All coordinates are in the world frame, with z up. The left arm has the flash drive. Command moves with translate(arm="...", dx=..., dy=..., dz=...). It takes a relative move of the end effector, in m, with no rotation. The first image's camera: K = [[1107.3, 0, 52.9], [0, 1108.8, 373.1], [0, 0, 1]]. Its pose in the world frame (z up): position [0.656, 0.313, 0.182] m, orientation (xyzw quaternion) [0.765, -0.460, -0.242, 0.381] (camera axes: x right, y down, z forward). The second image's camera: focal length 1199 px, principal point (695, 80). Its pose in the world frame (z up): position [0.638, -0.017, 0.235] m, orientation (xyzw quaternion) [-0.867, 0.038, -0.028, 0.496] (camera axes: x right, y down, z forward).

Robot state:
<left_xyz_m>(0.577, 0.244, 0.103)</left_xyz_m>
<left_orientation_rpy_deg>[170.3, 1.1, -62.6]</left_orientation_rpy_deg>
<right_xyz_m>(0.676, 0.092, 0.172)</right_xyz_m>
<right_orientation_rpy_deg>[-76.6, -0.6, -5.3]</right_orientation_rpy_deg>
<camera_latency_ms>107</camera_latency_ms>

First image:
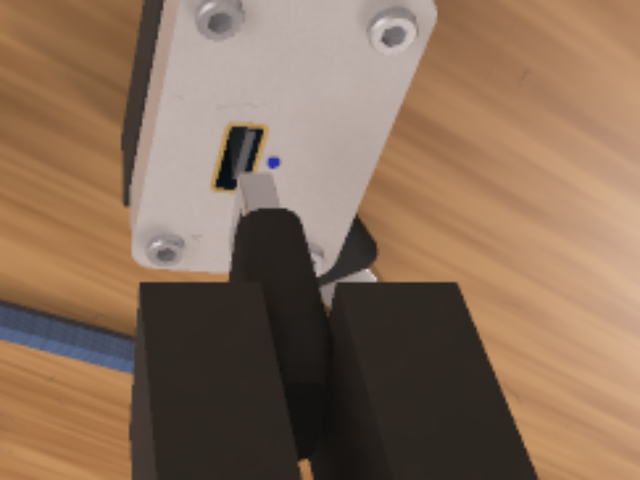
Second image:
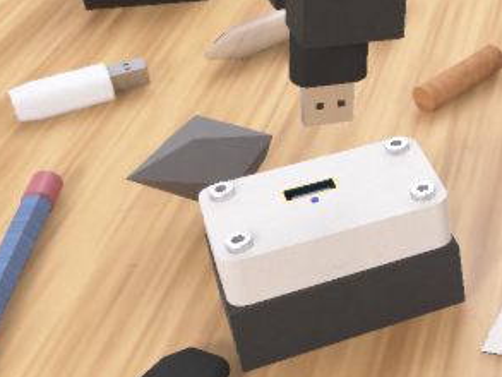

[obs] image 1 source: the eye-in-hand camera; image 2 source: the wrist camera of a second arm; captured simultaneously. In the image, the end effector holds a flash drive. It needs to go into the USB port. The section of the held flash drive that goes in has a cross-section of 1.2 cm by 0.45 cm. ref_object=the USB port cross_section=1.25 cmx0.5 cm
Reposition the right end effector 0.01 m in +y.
translate(arm="right", dx=0.000, dy=0.010, dz=0.000)
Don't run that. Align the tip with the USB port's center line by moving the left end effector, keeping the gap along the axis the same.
translate(arm="left", dx=-0.006, dy=-0.004, dz=0.000)
